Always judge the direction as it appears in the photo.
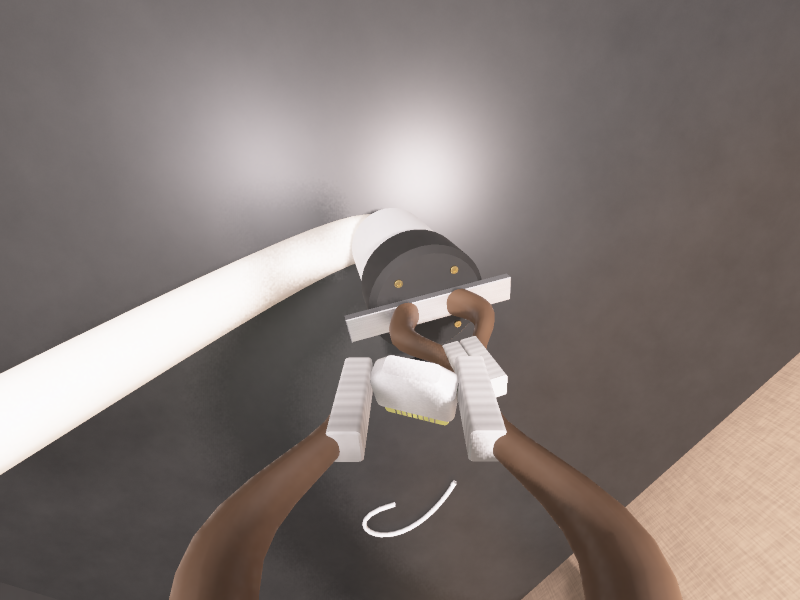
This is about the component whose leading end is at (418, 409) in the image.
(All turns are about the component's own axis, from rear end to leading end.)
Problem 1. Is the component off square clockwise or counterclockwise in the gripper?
Clockwise
